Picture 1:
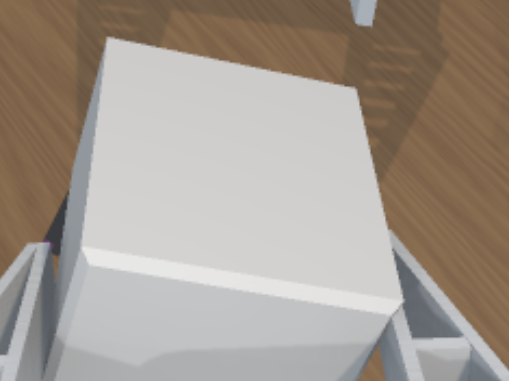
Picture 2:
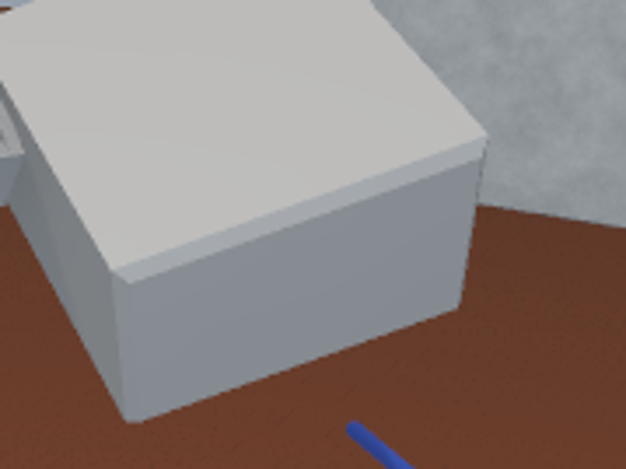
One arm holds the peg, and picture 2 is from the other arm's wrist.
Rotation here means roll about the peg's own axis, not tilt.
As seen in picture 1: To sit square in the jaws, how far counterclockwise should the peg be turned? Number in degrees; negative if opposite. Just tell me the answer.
18
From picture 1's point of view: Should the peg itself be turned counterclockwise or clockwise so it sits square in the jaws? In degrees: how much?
Counterclockwise, 18 deg
